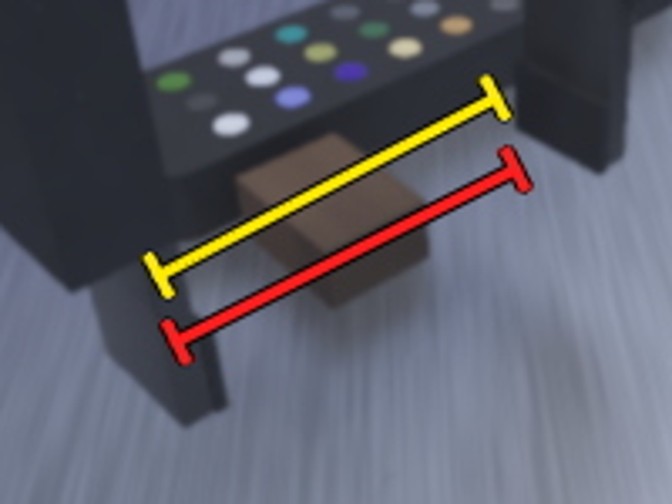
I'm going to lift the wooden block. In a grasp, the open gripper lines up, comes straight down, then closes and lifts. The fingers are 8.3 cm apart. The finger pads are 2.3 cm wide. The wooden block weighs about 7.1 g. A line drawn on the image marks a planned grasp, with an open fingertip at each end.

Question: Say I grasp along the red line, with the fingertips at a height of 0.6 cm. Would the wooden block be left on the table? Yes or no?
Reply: No
